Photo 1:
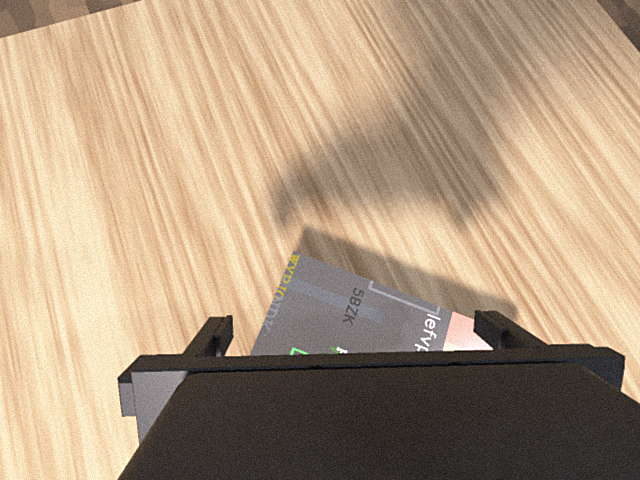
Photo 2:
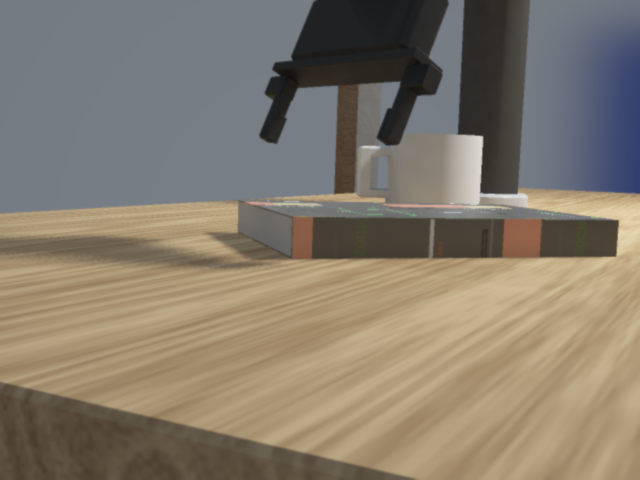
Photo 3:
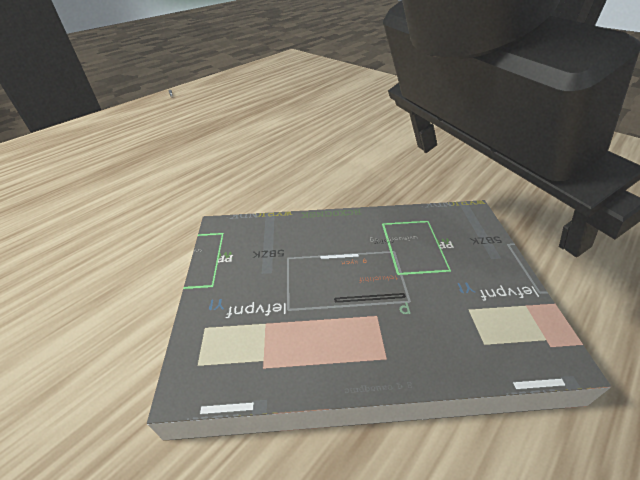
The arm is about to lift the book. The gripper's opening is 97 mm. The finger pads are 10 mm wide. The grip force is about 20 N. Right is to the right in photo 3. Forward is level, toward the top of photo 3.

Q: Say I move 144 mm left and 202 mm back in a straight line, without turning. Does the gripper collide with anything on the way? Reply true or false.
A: true
